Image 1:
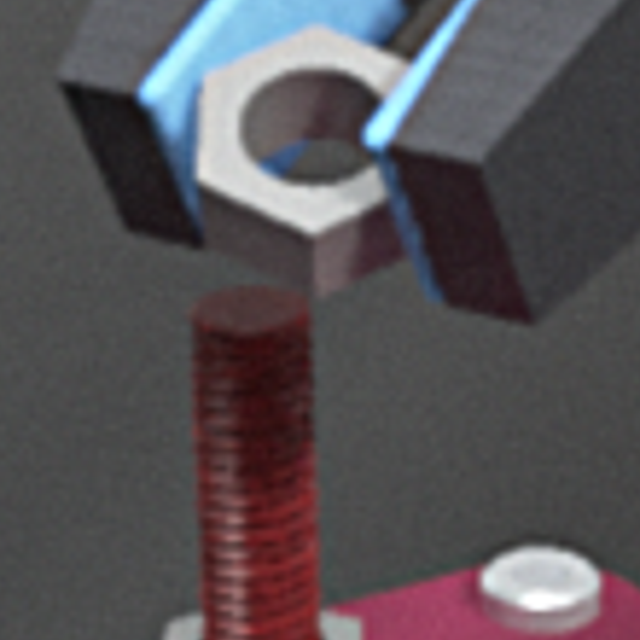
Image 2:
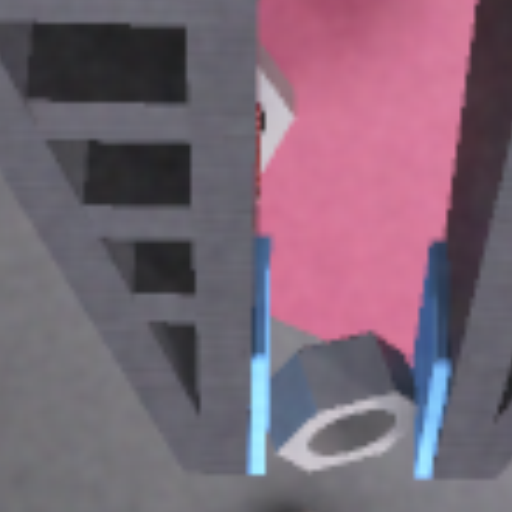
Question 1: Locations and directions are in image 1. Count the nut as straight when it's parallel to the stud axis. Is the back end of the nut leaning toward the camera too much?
Yes

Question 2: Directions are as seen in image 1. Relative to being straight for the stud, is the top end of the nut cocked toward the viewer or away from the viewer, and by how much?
Toward the viewer, 34°

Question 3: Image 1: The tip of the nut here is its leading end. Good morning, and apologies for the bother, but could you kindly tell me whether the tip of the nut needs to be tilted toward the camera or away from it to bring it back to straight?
Toward

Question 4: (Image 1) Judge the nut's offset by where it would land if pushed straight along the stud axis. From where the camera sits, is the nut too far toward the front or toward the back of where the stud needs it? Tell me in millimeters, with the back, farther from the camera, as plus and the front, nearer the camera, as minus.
-9.3 mm

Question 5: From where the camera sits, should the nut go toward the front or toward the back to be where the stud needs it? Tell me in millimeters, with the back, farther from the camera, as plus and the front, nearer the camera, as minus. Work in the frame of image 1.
+9.3 mm

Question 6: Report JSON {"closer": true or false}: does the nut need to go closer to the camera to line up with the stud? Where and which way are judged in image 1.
{"closer": false}

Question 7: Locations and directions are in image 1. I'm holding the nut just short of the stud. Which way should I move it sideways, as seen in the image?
Left.
